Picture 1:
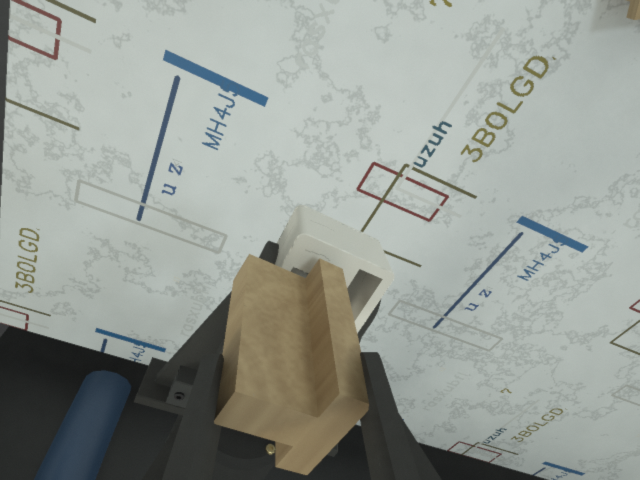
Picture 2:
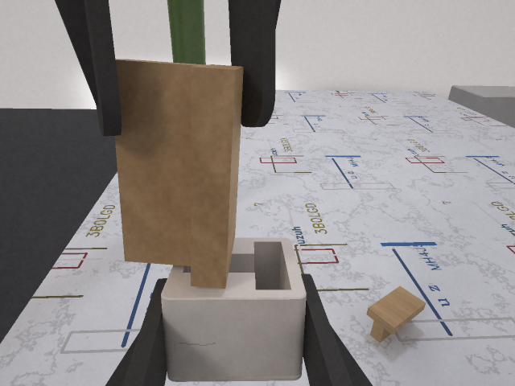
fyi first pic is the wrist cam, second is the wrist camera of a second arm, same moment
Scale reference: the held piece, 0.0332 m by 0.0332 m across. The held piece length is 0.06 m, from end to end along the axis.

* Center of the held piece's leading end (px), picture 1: [281, 284]
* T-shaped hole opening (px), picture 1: [324, 296]
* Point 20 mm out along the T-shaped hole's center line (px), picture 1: [328, 328]
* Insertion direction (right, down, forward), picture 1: [-0.06, -0.43, 0.90]
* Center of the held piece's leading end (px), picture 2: [181, 254]
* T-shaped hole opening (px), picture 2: [236, 262]
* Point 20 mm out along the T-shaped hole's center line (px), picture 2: [235, 206]
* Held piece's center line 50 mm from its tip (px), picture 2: [179, 101]
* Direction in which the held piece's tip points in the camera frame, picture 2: [-0.07, 0.93, 0.36]
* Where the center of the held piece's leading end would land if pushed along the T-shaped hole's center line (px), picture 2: [182, 263]
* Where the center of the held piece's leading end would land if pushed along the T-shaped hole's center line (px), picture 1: [281, 279]

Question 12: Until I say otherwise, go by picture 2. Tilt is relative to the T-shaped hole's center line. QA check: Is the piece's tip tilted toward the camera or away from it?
The tip is tilted 5° away from the camera.

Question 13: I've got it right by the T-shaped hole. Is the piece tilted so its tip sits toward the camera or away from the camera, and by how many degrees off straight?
Tip away from the camera, 5°

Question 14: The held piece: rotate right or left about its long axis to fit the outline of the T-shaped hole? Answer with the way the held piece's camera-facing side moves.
Right

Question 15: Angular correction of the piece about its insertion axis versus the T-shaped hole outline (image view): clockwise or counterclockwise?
counterclockwise

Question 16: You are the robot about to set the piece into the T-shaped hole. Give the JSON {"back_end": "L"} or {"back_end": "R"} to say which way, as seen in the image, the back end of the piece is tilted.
{"back_end": "R"}

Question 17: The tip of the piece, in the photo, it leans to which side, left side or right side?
left

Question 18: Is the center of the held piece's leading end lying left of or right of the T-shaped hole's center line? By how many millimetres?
Left, 18.1 mm
